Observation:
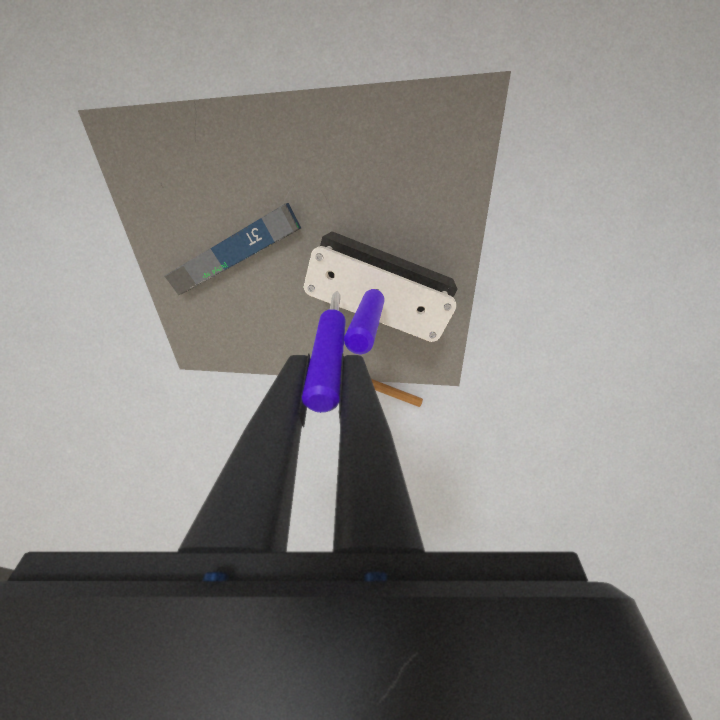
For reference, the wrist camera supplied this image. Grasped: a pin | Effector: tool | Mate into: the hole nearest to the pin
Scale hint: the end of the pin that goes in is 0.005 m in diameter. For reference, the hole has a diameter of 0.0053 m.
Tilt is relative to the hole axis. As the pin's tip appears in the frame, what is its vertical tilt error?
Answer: Tip tilted up
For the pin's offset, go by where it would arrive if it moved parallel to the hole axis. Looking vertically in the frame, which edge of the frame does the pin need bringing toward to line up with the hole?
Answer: The top edge
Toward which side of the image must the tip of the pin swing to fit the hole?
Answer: Right
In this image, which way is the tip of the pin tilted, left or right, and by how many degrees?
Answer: Left, 9 degrees
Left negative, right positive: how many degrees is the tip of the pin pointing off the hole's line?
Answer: -9°
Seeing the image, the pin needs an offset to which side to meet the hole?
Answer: The left
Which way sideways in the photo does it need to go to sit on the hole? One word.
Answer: left
